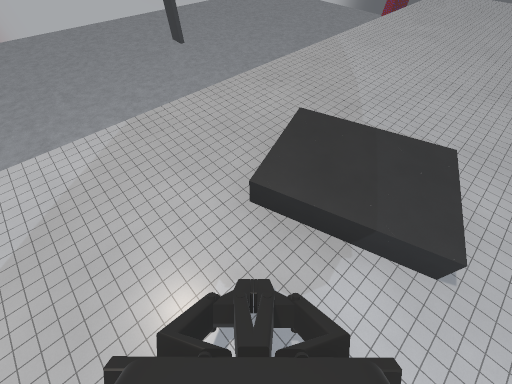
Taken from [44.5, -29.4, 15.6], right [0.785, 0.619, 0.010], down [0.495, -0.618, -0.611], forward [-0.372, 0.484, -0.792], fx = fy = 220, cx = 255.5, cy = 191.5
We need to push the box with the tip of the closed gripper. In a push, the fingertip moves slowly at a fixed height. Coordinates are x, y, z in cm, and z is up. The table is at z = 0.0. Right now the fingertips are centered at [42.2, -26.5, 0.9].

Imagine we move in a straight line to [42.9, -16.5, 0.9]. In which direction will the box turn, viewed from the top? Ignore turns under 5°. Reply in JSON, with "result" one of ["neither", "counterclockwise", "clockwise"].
{"result": "neither"}

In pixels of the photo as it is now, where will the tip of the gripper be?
[334, 195]
